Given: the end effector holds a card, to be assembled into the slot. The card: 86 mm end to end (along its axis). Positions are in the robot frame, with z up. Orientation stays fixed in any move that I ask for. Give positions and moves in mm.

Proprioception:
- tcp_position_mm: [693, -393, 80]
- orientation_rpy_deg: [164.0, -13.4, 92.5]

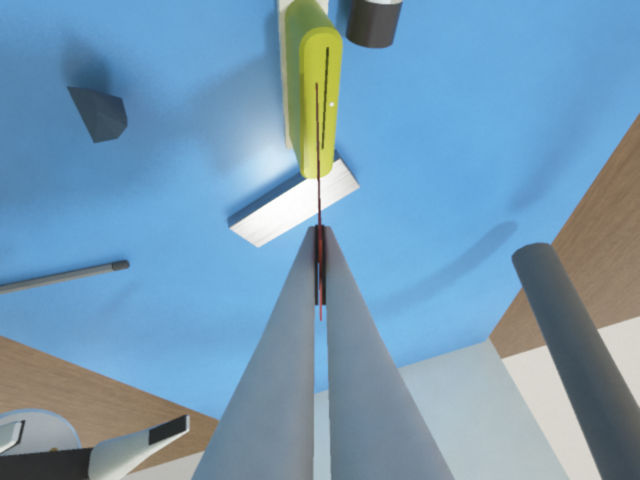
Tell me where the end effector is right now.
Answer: [693, -393, 80]

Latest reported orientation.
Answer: [164.0, -13.4, 92.5]

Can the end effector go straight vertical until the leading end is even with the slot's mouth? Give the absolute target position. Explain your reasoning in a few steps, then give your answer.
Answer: Now at [693, -393, 80]
Move by [0, 0, -13]
x: 693 + 0 = 693
y: -393 + 0 = -393
z: 80 - 13 = 67
Final answer: [693, -393, 67]
